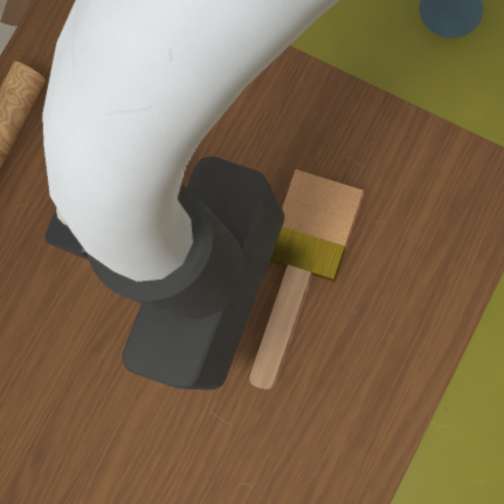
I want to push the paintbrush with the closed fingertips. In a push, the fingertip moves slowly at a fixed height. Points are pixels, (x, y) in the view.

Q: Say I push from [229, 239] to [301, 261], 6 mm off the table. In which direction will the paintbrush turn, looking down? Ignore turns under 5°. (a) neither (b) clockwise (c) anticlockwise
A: a
